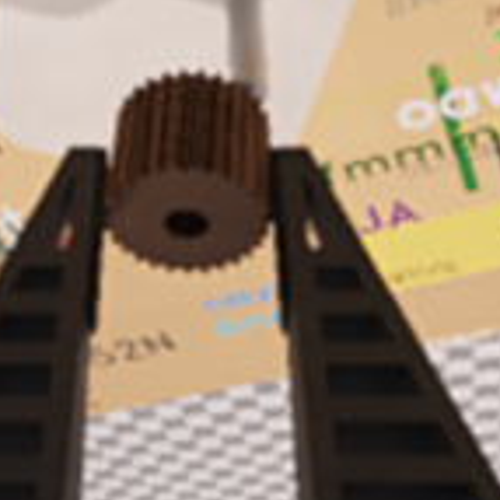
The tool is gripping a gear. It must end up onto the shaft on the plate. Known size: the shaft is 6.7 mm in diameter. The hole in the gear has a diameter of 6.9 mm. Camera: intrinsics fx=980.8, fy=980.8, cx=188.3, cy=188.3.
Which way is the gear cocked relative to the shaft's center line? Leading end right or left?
right
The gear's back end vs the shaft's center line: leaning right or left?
left
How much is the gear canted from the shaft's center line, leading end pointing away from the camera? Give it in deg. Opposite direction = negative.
1
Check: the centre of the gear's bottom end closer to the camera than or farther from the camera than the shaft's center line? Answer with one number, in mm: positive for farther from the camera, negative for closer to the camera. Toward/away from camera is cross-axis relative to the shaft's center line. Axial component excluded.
-0.8
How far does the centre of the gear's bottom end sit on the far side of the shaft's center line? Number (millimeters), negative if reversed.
-0.8
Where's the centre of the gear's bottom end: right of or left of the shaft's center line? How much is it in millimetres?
left, 9.4 mm
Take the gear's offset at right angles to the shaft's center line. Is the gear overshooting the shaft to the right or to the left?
left
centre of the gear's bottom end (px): (193, 126)
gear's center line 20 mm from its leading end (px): (186, 222)
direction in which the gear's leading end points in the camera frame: [0.05, -0.75, 0.66]
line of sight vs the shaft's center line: 45°
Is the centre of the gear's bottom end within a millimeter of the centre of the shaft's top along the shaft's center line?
no
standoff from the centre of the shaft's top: 6.2 mm
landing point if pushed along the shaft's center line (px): (192, 99)
